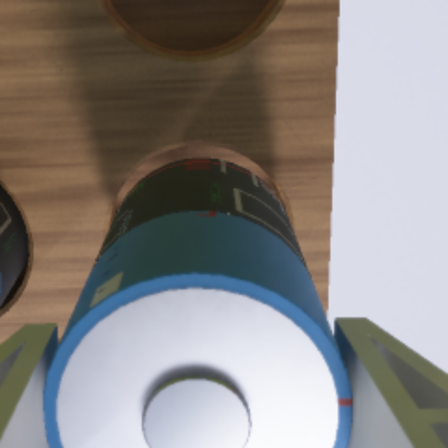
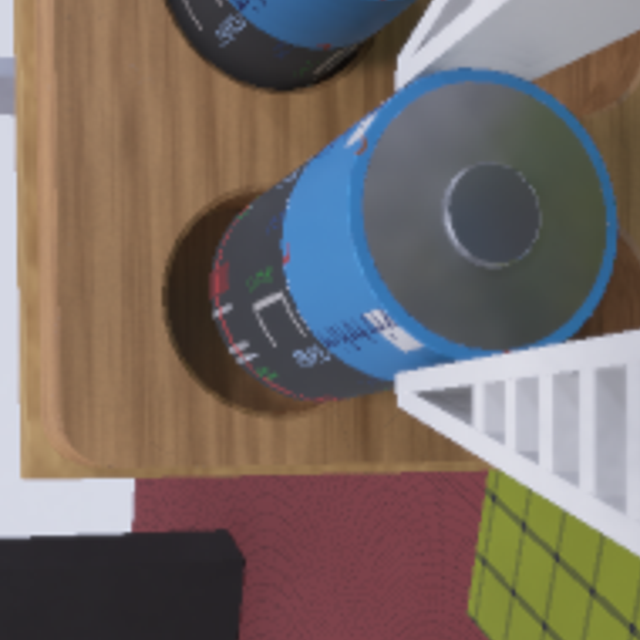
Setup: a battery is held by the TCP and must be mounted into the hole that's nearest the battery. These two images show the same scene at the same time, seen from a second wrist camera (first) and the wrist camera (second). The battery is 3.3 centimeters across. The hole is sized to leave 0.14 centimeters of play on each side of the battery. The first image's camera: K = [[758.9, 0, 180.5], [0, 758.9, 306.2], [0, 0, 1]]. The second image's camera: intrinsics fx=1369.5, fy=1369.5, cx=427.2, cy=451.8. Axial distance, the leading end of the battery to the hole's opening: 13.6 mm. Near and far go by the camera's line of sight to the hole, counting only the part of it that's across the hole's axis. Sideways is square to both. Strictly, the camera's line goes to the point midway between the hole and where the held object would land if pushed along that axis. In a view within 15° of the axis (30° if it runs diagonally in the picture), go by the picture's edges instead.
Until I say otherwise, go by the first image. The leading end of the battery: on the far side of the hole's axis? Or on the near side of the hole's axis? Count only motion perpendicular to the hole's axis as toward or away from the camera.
Near side
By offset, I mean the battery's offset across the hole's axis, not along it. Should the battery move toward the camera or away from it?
away
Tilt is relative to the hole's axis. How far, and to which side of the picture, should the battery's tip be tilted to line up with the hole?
2° to the left
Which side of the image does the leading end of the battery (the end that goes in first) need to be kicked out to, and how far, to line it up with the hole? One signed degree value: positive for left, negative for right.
2°
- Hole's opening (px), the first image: [199, 236]
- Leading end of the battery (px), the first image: [201, 248]
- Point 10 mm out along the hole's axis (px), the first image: [200, 251]
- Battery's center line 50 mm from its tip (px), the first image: [197, 373]
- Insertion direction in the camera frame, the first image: [0.00, -0.37, 0.93]
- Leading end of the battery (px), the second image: [317, 293]
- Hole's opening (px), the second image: [279, 301]
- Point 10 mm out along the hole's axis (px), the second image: [298, 294]
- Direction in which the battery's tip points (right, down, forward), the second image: [-0.39, 0.03, 0.92]
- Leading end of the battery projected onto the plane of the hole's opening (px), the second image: [290, 302]
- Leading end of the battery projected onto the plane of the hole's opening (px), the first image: [199, 228]
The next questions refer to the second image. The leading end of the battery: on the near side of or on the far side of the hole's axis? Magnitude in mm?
Far side, 1.6 mm
